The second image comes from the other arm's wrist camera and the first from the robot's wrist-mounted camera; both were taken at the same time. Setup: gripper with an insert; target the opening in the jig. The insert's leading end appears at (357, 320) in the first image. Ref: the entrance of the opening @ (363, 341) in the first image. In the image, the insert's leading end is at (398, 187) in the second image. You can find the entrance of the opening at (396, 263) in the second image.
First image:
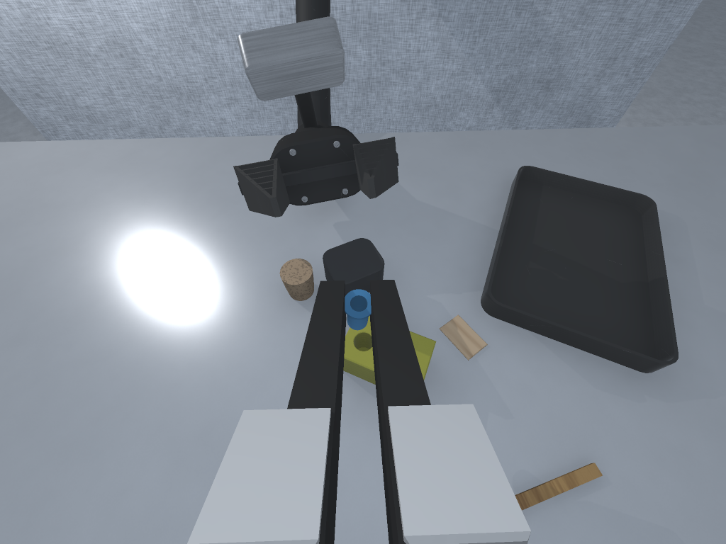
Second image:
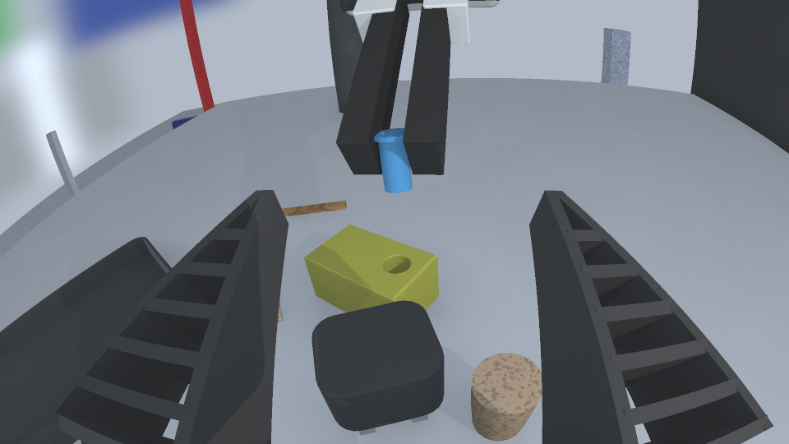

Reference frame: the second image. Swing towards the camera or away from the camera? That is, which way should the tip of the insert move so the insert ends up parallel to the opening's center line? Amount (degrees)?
7° away
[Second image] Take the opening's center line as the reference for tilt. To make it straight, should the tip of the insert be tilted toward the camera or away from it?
The tip should be tilted 7° away from the camera.
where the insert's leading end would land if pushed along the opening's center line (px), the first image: (357, 346)
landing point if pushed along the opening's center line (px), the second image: (406, 259)
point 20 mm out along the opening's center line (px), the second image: (392, 229)
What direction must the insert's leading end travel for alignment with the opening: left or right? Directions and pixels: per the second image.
left
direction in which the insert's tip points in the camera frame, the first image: [-0.05, 0.50, 0.86]
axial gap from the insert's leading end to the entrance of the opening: 40 mm
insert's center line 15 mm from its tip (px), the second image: (394, 154)
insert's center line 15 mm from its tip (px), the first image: (358, 310)
